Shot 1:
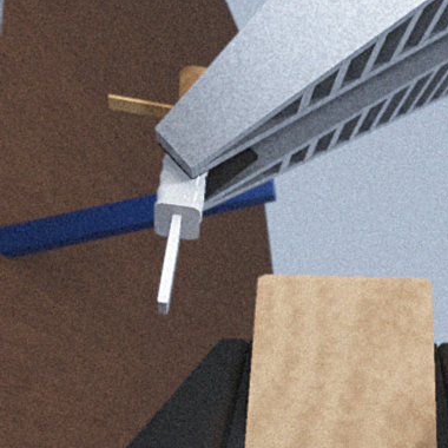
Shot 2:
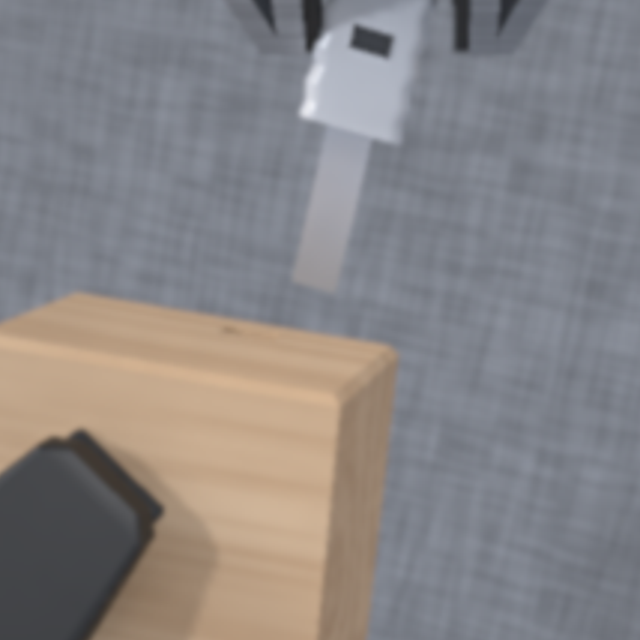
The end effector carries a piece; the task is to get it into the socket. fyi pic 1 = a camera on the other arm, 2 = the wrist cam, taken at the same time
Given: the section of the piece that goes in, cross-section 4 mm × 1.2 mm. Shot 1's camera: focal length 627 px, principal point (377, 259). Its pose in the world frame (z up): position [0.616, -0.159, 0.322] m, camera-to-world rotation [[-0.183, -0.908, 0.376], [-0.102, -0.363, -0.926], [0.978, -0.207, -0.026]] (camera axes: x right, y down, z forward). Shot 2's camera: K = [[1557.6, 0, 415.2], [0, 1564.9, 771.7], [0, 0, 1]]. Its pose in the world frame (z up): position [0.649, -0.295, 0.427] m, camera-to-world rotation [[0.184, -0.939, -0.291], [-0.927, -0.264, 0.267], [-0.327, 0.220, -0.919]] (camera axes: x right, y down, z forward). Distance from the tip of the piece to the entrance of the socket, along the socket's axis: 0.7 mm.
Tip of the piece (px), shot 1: (162, 308)
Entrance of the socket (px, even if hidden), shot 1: (308, 315)
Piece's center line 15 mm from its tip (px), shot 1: (178, 216)
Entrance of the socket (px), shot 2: (249, 333)
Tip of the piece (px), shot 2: (313, 286)
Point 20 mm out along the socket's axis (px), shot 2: (268, 60)
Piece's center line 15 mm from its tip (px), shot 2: (354, 114)
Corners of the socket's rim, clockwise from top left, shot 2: (218, 330), (225, 327), (279, 336), (273, 340)
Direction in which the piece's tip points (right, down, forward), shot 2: [-0.26, 0.85, 0.46]
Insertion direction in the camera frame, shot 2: [-0.12, 0.88, 0.46]
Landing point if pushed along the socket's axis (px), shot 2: (312, 293)
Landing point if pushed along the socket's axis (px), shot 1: (162, 312)

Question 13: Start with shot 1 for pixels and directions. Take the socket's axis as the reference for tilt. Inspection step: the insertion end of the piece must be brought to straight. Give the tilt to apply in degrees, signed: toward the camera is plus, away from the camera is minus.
-9°

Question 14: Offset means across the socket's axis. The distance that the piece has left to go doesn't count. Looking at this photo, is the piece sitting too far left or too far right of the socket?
It's sitting too far left.

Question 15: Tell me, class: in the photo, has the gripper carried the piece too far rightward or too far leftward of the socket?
It has carried it too far leftward.

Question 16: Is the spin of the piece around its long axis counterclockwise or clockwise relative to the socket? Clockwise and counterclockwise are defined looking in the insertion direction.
Counterclockwise

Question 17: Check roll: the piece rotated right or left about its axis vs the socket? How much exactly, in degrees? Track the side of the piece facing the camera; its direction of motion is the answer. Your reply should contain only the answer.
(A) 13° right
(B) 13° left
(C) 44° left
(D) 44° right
A

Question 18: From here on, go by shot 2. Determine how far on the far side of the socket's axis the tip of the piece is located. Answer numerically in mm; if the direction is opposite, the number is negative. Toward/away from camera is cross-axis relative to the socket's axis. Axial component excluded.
19

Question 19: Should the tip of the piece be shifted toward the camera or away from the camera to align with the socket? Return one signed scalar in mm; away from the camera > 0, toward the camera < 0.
-19
